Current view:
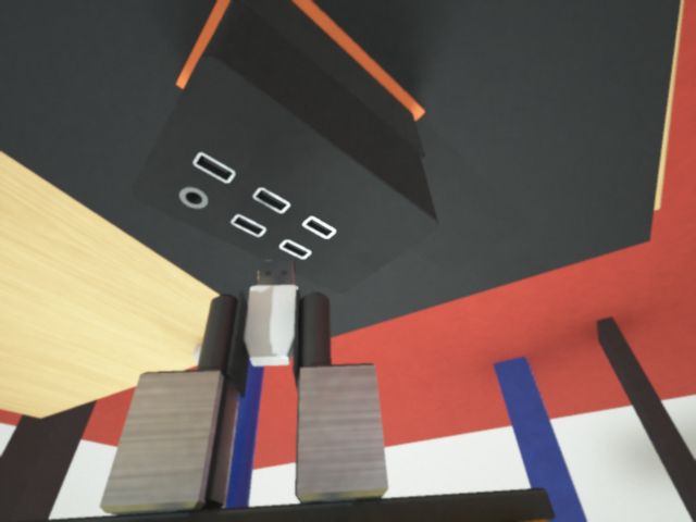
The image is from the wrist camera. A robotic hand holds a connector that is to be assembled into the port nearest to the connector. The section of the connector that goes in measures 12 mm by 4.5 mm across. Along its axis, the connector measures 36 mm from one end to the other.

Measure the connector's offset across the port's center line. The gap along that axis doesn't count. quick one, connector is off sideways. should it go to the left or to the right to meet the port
to the left
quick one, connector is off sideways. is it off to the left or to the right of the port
to the right
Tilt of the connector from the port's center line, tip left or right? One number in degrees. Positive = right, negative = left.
-2
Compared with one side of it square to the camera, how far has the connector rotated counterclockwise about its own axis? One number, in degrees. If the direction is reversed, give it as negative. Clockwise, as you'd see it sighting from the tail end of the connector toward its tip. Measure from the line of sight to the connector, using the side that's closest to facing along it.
9
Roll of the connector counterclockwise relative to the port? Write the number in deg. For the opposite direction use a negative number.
39
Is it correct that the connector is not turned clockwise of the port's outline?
Yes
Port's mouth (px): (271, 200)
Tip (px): (277, 264)
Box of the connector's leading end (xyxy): [259, 259, 295, 268]
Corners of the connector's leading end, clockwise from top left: (259, 260), (294, 259), (295, 267), (261, 268)
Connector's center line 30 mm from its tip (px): (271, 342)
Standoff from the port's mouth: 32.8 mm
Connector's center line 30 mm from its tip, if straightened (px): (268, 340)
